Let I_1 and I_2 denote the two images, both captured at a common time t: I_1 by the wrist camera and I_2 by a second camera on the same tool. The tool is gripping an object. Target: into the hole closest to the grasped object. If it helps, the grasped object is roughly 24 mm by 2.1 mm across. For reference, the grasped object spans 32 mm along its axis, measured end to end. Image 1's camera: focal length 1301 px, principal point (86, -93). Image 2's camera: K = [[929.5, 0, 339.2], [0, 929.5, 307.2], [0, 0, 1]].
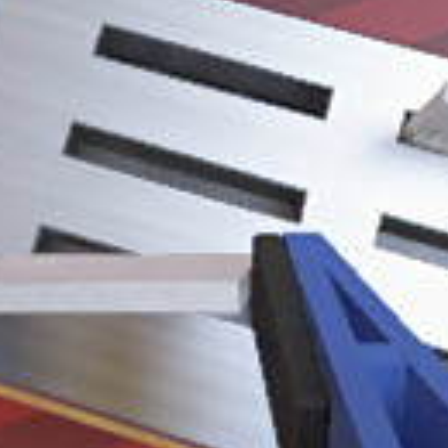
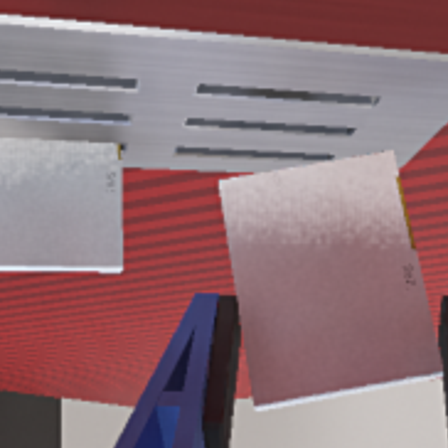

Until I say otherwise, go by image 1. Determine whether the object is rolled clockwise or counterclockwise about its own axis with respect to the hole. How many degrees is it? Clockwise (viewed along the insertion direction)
17.2° counterclockwise

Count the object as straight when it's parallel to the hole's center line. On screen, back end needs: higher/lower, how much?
Higher, 8.1°

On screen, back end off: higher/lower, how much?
Lower, 8.1°

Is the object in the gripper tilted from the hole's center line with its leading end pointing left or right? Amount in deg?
6.9° right

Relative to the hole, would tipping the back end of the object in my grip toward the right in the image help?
Yes

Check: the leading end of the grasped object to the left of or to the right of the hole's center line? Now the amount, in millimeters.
1.8 mm left
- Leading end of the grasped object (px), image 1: (134, 265)
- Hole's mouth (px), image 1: (154, 278)
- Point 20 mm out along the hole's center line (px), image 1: (151, 263)
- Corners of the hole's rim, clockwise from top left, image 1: (41, 226), (279, 299), (271, 332), (32, 257)
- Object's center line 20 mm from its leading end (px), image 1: (97, 283)
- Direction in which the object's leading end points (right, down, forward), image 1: [0.18, 0.19, 0.96]
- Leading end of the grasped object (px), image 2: (306, 168)
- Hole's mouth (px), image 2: (289, 96)
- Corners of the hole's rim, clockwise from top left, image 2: (199, 85), (379, 97), (371, 107), (196, 95)
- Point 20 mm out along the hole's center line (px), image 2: (297, 236)
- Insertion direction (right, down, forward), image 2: [-0.06, -0.98, 0.20]
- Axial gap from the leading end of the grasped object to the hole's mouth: 10.3 mm
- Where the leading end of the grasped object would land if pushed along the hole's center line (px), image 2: (302, 97)
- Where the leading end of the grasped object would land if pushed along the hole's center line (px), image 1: (137, 272)
